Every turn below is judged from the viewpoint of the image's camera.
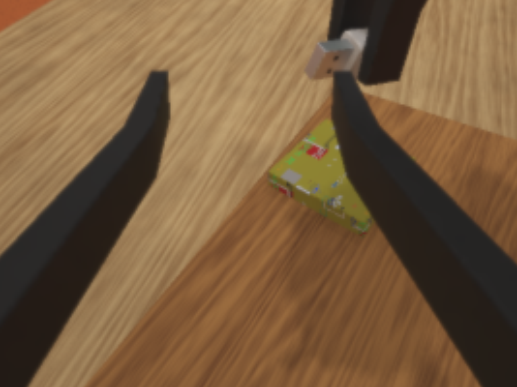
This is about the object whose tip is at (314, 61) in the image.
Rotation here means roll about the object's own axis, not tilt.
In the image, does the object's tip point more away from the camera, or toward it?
toward
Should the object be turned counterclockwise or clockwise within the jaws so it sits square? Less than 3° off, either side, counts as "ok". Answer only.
counterclockwise
